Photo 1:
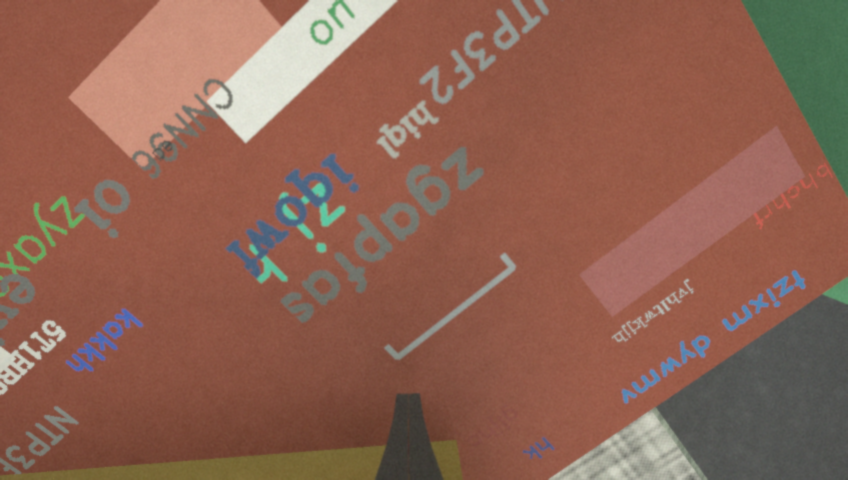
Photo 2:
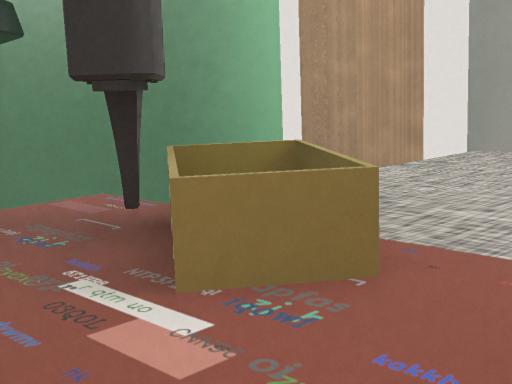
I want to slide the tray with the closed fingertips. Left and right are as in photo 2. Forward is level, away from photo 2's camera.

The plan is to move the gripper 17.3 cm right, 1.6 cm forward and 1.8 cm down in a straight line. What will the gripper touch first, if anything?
The tray
